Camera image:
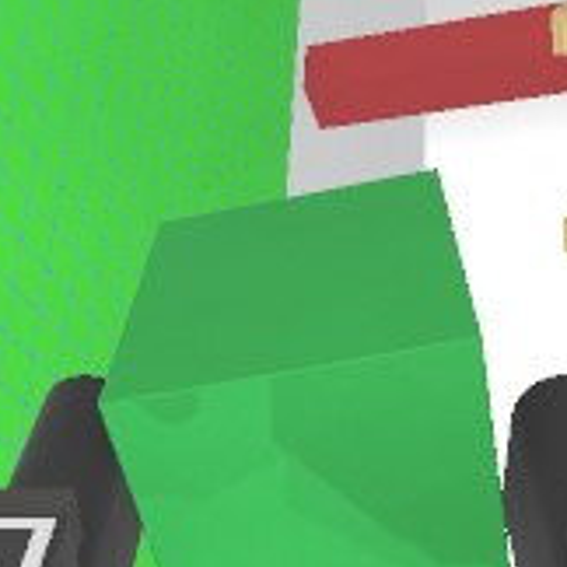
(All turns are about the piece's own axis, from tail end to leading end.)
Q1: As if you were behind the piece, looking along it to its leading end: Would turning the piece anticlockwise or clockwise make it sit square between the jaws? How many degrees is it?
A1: 11 deg clockwise
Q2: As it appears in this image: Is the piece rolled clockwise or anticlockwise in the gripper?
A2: Anticlockwise
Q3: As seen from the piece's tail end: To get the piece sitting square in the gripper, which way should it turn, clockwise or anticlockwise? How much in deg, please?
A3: 11 deg clockwise
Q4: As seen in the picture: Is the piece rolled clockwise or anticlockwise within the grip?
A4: Anticlockwise
